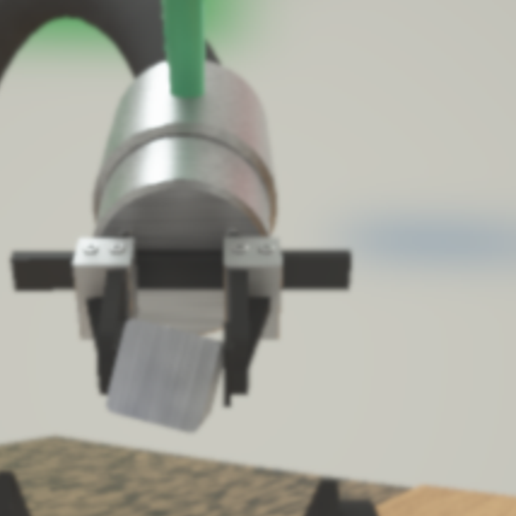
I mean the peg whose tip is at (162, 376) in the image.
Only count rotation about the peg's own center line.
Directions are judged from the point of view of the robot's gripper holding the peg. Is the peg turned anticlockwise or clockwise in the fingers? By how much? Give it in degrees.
14° anticlockwise
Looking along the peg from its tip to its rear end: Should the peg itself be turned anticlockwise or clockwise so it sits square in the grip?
anticlockwise
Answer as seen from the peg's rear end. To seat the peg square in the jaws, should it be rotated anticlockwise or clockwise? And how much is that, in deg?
14° clockwise
